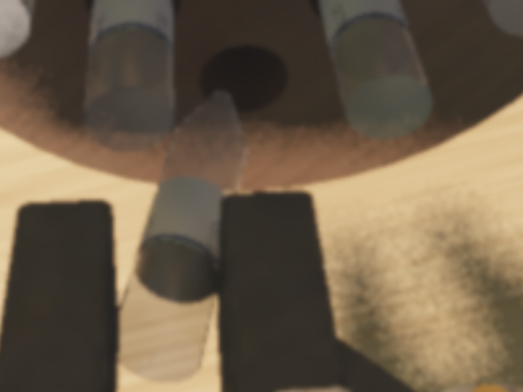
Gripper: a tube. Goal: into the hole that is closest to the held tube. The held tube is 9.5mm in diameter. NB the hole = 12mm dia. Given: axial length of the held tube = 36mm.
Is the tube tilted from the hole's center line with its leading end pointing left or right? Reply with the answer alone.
Right
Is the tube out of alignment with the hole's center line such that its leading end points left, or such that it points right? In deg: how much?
Right, 13.9°
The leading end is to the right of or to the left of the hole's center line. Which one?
Left
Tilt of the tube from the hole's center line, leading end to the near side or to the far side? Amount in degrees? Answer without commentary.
Far side, 2.7°
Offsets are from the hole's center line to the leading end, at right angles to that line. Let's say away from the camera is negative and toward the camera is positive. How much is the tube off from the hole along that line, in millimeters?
-2 mm
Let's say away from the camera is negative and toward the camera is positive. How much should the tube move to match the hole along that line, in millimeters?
+2 mm
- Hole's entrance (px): [243, 79]
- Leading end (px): [221, 97]
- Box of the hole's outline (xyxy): [198, 45, 288, 112]
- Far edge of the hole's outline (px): [246, 112]
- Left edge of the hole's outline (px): [198, 84]
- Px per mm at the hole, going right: 7.6
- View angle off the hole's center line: 43.9°
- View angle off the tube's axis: 44.2°
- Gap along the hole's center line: 0 mm
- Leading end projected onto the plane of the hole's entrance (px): [221, 95]
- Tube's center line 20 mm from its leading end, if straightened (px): [232, 225]
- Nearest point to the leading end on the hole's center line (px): [243, 82]
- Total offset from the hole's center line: 4 mm
